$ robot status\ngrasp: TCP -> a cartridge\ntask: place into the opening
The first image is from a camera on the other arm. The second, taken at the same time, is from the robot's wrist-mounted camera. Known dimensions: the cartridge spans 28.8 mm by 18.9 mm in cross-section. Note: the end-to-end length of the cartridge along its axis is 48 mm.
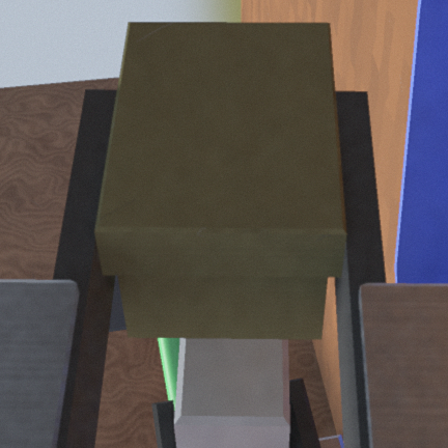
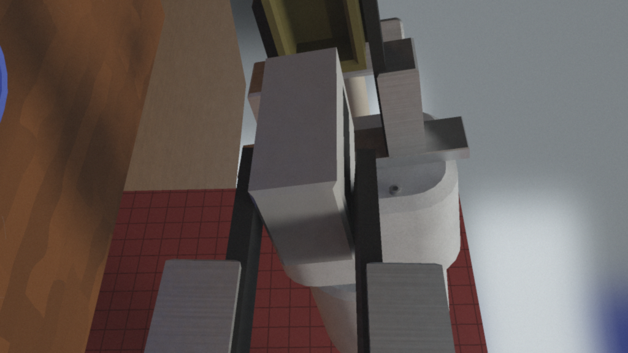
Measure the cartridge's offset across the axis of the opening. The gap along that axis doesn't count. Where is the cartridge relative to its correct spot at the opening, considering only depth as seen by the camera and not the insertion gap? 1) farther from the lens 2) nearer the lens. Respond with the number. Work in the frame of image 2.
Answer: 1
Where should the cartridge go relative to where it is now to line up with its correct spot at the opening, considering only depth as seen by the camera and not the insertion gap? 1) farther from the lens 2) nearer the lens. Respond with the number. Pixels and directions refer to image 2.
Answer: 2
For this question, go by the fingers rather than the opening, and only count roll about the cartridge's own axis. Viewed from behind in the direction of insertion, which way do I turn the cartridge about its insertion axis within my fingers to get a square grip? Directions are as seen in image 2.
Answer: Clockwise
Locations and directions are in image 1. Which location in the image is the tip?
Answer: (233, 345)
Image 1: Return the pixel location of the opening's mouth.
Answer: (228, 234)
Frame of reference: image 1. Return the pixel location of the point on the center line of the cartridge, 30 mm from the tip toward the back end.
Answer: (235, 428)
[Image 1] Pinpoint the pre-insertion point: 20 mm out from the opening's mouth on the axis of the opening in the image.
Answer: (230, 309)
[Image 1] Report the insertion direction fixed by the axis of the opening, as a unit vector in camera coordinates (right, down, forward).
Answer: [-0.01, -0.69, -0.72]
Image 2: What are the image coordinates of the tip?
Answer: (312, 92)
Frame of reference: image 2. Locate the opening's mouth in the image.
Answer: (314, 28)
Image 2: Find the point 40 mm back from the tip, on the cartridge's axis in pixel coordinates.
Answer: (307, 204)
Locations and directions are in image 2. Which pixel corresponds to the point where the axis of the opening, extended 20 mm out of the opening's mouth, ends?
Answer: (313, 68)
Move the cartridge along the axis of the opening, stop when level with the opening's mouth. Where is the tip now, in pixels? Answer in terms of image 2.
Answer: (314, 36)
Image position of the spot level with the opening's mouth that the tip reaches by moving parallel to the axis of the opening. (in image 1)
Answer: (231, 249)
